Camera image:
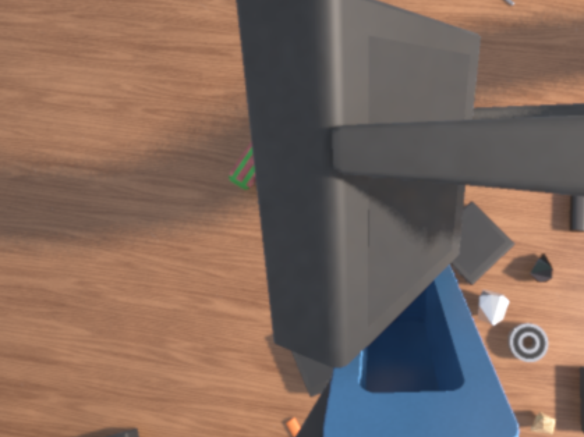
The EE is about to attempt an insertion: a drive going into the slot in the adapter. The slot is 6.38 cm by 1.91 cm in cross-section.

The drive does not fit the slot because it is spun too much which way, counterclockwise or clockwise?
clockwise
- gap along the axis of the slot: 2.2 mm

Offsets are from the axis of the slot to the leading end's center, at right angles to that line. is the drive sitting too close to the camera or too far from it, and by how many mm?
too far from the camera, 3.8 mm

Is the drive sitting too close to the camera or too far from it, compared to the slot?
Too far
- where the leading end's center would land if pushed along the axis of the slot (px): (385, 297)
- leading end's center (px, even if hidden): (385, 289)

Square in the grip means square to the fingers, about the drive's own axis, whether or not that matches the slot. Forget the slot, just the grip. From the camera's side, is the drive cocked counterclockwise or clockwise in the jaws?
clockwise

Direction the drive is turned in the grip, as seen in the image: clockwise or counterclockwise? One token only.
clockwise

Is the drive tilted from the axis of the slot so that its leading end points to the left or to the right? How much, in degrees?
left, 1°

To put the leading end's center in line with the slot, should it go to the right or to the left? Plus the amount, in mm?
right, 4.5 mm

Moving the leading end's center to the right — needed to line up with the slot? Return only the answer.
yes
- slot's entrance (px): (403, 304)
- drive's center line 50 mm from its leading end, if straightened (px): (385, 75)
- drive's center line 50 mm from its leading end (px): (390, 75)

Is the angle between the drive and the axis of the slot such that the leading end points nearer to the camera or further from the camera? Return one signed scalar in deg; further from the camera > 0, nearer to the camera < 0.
3

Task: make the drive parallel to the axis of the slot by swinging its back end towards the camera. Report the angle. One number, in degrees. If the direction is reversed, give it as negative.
-3
